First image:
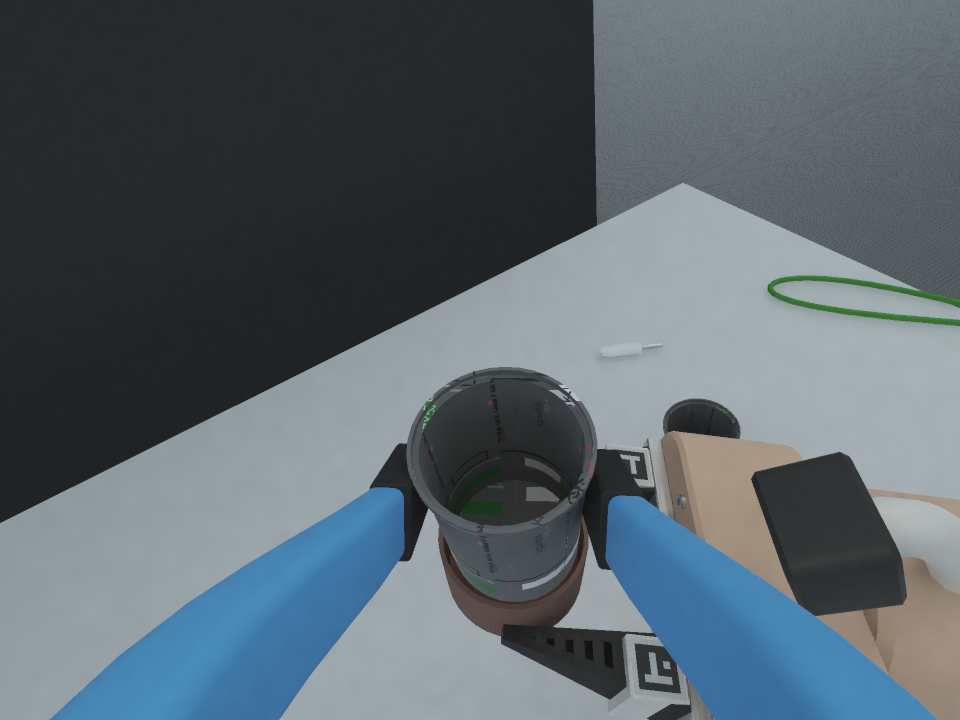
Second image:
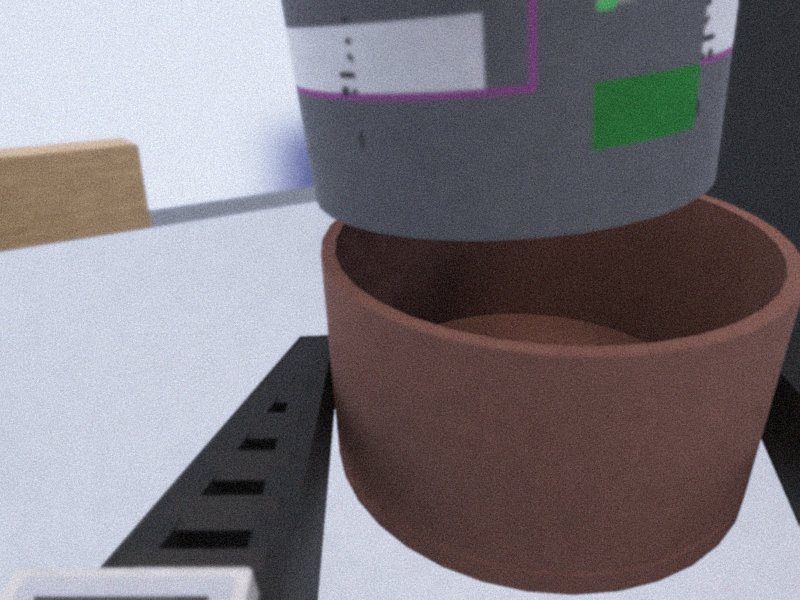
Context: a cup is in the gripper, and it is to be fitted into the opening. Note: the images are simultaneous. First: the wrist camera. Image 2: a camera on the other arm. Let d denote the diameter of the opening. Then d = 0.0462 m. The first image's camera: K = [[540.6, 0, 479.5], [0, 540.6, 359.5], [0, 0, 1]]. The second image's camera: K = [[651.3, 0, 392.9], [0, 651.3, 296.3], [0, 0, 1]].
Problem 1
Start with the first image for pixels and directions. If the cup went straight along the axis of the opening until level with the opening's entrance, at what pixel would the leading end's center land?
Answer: [514, 546]

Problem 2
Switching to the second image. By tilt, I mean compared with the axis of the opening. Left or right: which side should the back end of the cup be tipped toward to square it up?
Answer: Right

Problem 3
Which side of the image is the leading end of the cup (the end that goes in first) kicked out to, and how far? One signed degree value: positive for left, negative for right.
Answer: -4°

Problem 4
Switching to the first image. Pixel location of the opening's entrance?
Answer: [512, 531]

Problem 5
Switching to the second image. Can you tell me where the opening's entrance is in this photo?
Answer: [546, 234]

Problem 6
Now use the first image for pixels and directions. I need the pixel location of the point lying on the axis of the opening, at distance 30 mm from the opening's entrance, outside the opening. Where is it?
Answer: [510, 483]

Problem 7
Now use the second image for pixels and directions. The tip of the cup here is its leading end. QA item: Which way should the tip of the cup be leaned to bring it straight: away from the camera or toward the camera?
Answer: The tip should be leaned 2° away from the camera.

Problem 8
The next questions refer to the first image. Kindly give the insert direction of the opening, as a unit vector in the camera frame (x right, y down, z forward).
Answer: [0.06, 0.69, 0.72]

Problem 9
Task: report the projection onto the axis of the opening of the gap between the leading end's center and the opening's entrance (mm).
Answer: 7

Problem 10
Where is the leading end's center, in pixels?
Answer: [514, 535]

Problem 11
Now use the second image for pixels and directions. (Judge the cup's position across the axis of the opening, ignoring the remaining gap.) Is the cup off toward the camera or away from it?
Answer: toward

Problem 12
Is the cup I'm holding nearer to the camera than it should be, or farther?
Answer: It's nearer than it should be.

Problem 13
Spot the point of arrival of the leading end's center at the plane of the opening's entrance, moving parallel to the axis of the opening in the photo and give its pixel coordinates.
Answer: [502, 238]

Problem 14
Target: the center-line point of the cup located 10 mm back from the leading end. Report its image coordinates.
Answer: [502, 71]

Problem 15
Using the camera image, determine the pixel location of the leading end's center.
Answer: [505, 173]
